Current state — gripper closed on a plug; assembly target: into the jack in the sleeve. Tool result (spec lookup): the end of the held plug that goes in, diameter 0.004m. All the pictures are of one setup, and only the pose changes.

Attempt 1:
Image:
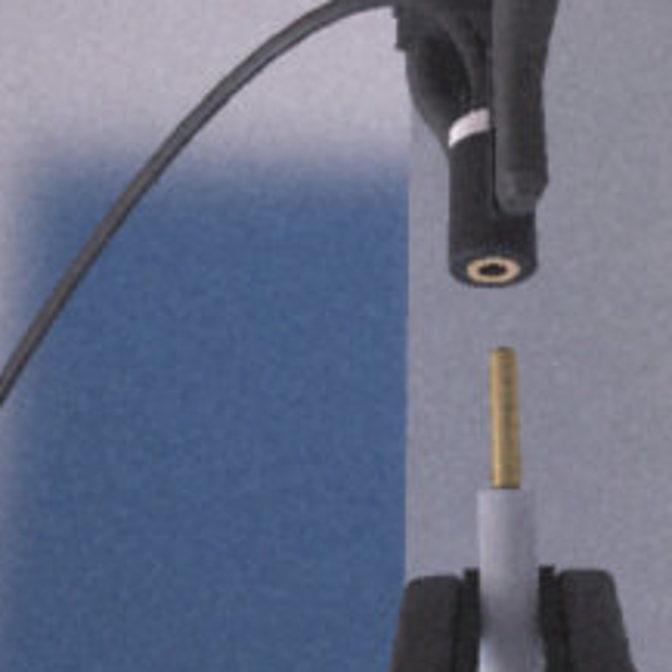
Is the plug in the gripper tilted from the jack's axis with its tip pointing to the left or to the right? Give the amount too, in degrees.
0°
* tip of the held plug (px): [503, 349]
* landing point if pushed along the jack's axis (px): [501, 300]

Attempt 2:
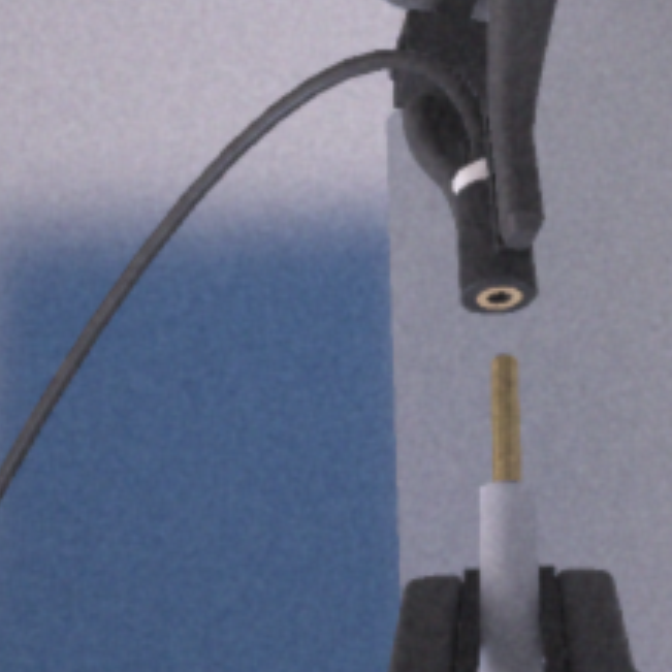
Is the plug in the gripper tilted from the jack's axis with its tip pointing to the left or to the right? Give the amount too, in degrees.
right, 4°
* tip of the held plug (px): [504, 357]
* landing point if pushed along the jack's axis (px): [498, 286]

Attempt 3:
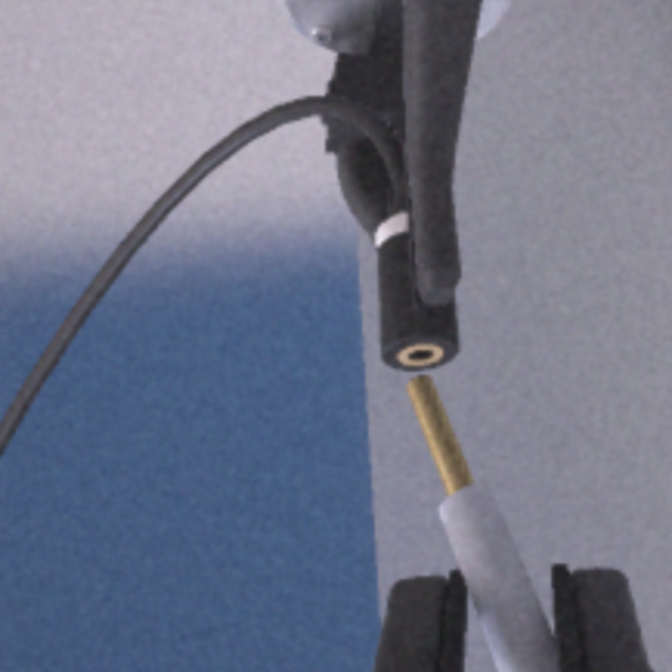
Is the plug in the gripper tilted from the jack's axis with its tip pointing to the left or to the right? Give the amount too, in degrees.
left, 17°
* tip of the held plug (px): [417, 380]
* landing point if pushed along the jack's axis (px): [415, 337]

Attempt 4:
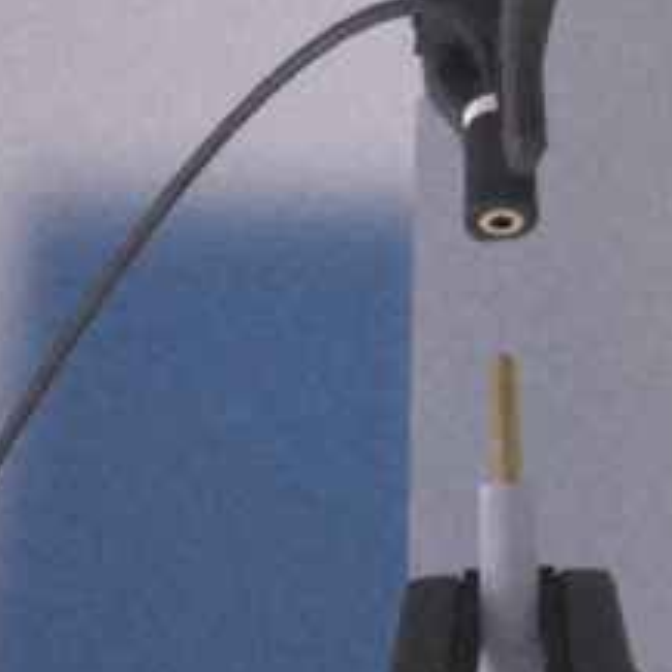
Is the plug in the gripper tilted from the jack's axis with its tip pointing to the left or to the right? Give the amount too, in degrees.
0°
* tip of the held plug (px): [504, 357]
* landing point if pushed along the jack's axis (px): [501, 222]

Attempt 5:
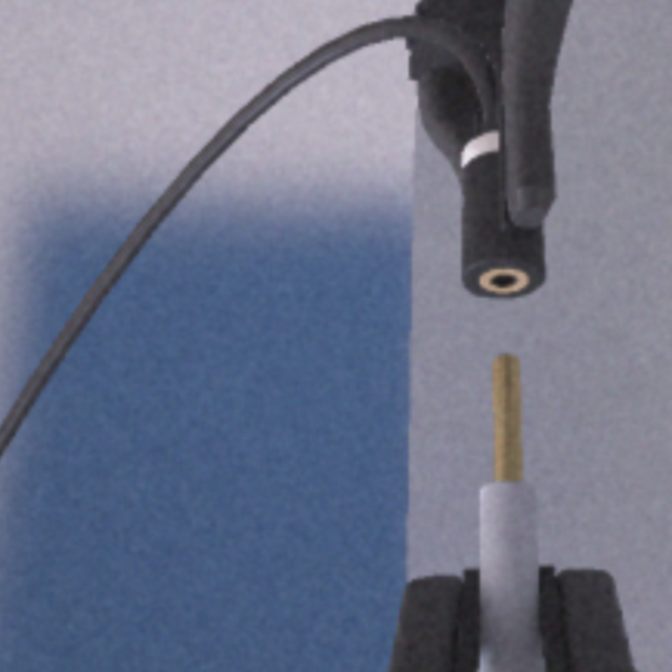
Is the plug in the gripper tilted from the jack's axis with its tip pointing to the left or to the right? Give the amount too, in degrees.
right, 1°
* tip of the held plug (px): [506, 357]
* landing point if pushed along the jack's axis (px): [505, 306]
